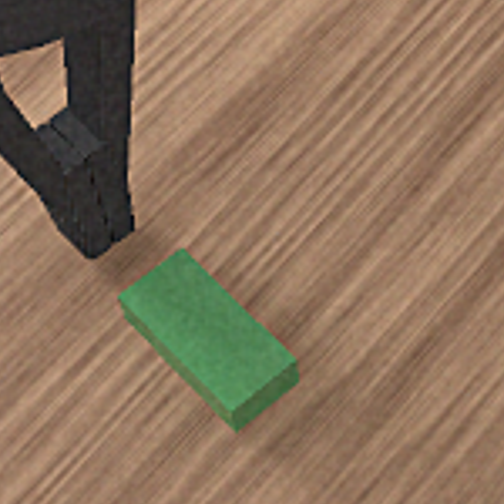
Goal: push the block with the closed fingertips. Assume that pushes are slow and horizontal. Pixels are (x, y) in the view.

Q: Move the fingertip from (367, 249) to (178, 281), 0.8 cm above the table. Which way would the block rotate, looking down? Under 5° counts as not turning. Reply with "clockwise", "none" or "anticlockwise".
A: anticlockwise
